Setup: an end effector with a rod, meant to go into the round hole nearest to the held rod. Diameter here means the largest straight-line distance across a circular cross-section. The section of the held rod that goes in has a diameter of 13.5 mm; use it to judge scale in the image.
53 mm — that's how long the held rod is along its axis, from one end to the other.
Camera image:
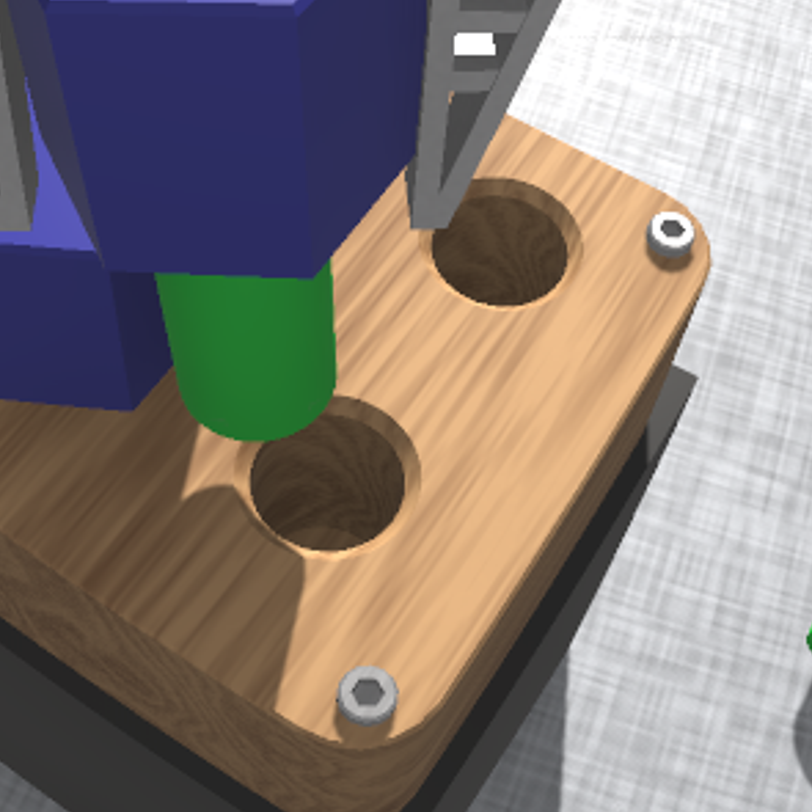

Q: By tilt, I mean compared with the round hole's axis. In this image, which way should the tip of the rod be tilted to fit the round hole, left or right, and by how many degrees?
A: Left, 3 degrees
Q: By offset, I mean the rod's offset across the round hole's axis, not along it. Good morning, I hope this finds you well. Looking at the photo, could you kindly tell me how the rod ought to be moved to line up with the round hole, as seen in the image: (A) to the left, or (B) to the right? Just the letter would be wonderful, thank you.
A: B
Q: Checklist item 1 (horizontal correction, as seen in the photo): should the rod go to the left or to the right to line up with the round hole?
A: Right
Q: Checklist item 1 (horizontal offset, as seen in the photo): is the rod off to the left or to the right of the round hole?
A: Left
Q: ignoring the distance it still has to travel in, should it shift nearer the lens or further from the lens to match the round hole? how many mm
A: nearer the lens, 5.0 mm
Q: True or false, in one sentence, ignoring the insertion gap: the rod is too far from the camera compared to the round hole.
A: True, it is too far from the camera.
